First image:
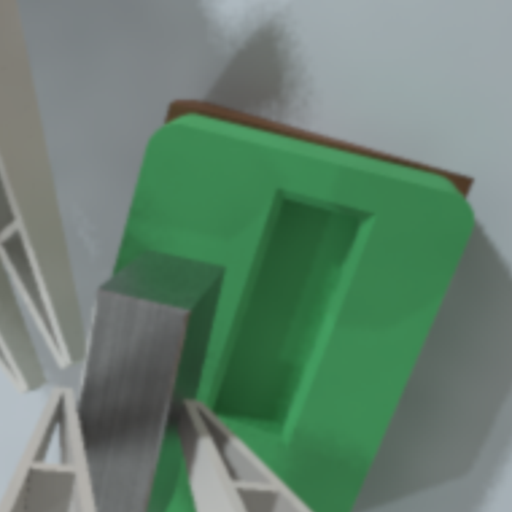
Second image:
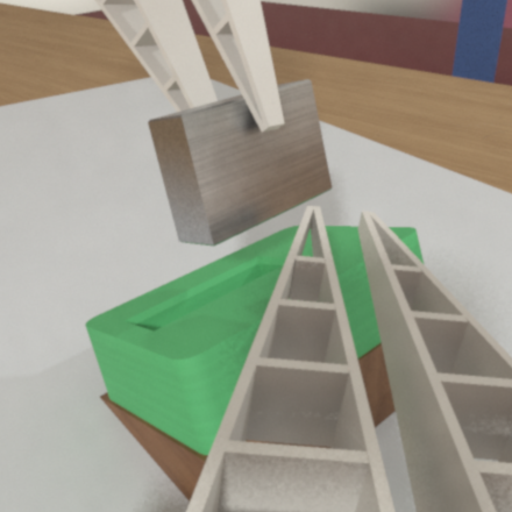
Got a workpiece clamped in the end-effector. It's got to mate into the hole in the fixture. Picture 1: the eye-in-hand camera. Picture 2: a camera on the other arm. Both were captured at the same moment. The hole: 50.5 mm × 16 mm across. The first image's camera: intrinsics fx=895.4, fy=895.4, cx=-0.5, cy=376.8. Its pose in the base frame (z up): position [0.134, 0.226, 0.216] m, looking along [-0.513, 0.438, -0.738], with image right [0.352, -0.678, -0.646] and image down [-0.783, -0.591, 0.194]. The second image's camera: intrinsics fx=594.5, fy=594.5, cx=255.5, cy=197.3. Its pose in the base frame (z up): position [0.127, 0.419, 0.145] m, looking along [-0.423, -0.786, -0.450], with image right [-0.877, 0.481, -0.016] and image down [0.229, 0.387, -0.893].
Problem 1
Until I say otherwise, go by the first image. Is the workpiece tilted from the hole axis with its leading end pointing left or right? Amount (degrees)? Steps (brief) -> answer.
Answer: Leading end at [162, 376]
30 mm back along its center line: [122, 430]
If it were straight, that would be at [133, 433]
The difference has a component of 11.8 px left
At about 5.83 px/mm, that's 11.8 / 5.83 = 2.0 mm
Its back end leans asin(2.0 / 30) = 4° that way, so its leading end points right
Answer: right, 4°
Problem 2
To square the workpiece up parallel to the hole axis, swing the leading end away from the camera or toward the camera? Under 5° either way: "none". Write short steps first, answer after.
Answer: If it were straight, the workpiece would be seen about 22° from end-on
It's seen about 23° from end-on
Its back end leans 23 - 22 = 1° away from the camera, so its leading end points toward the camera
Answer: none
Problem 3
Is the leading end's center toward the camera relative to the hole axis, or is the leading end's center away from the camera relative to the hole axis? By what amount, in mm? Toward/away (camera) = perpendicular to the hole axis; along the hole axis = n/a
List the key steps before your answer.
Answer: The first image: leading end at [162, 376], hole at [282, 324]
The second image: leading end at [260, 214], hole at [212, 288]
Let g be the gap along the axis, d the offset away from the first image's camera, and s the offset to the right in the first image
s ≈ -19.6 mm
In the first image it looks 13.5 mm out along the axis: 0.28 g + 0.94 d + 0.17 s = 13.5
In the second image it looks 16.6 mm out along the axis: 0.96 g + 0.14 d + 0.25 s = 16.6
Solving: g = 20.7 mm, d = 11.7 mm
Answer: away, 11.7 mm
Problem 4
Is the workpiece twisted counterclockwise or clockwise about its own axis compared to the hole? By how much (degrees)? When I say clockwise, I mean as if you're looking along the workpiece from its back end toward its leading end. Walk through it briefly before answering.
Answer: Across its leading end, its midline runs from [128, 367] to [196, 385]
Matched to the hole, that would run from [129, 364] to [195, 387]
So it's rolled about 5° counterclockwise
Answer: counterclockwise, 5°
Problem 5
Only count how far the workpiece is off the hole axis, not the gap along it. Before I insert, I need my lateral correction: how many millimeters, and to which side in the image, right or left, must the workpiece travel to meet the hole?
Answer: 19.6 mm, right
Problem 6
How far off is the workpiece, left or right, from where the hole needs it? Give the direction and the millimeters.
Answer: 19.6 mm left
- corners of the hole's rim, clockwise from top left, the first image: [283, 199], [363, 220], [280, 439], [210, 416]
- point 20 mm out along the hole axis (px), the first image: [277, 353]
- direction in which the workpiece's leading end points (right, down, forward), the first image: [0.39, -0.31, 0.87]
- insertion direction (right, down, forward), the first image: [0.33, -0.33, 0.89]
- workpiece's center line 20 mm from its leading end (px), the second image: [245, 149]
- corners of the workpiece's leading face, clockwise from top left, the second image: [182, 242], [297, 190], [330, 190], [214, 246]
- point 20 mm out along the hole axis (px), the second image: [195, 229]
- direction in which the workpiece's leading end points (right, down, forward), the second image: [0.22, 0.95, 0.22]
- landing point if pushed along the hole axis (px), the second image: [278, 280]
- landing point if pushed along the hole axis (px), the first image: [177, 345]
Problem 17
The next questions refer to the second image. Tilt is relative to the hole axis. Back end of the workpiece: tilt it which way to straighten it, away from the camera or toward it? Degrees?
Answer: Away from the camera, 3°
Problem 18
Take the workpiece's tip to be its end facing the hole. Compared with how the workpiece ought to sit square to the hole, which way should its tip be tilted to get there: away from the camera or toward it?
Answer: Toward it
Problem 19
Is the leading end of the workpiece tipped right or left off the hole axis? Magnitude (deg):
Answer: left, 2°
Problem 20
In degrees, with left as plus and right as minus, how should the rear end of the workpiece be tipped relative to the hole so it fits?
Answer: +2°
